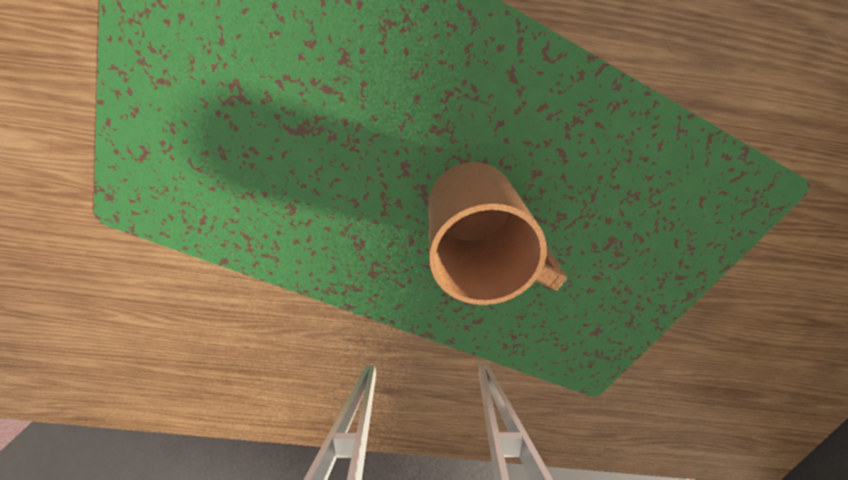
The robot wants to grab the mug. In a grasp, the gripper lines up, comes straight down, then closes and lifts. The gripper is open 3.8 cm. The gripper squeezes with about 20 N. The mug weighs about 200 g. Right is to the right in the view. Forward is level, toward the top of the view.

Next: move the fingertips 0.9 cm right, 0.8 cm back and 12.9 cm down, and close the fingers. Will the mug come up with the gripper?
Yes.

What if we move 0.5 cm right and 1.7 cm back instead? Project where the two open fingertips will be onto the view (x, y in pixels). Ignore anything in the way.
[391, 400] and [488, 400]

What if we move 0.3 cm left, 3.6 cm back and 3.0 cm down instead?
[381, 373] and [458, 373]

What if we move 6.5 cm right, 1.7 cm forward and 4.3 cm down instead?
[528, 268] and [612, 267]

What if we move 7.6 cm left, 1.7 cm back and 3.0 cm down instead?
[223, 345] and [305, 344]

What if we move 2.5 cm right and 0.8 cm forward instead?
[444, 354] and [550, 354]

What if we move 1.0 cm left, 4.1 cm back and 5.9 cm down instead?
[374, 339] and [441, 339]

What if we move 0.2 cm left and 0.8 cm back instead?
[372, 385] and [473, 384]

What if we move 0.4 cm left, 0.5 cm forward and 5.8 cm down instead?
[381, 272] and [456, 272]
